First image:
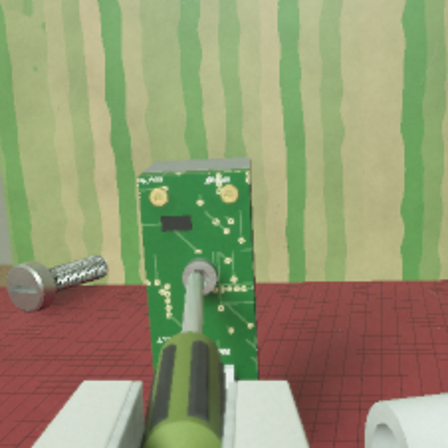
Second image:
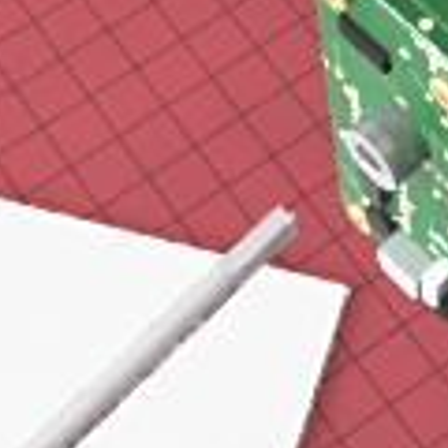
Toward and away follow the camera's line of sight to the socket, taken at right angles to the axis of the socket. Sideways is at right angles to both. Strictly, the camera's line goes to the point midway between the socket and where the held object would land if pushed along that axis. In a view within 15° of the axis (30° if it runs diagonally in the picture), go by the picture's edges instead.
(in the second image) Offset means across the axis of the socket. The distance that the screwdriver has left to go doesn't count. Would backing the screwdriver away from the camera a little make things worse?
No

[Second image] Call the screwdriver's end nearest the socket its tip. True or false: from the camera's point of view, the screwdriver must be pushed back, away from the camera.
True

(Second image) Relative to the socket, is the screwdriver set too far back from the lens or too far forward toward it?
Too far forward toward the lens, 2 mm.

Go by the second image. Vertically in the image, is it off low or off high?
High

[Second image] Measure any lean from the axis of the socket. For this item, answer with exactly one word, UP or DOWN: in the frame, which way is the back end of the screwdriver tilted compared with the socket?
DOWN
